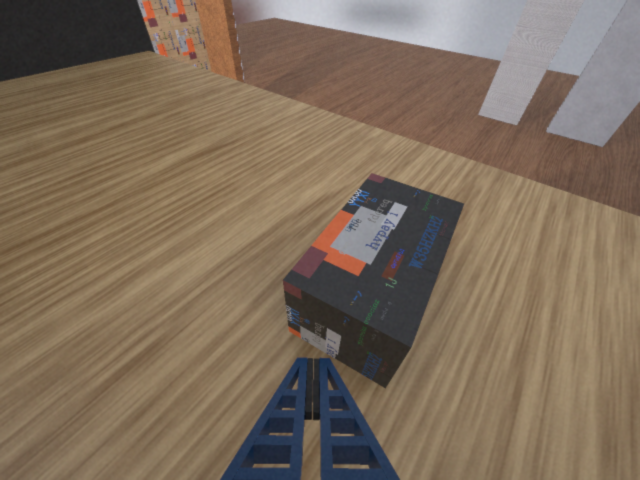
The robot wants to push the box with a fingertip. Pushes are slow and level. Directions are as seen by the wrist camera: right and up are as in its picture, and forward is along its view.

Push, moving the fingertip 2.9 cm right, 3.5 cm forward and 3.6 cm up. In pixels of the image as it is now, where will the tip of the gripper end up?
[366, 270]

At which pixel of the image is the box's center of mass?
[377, 266]

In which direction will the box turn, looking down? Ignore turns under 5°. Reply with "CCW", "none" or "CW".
none
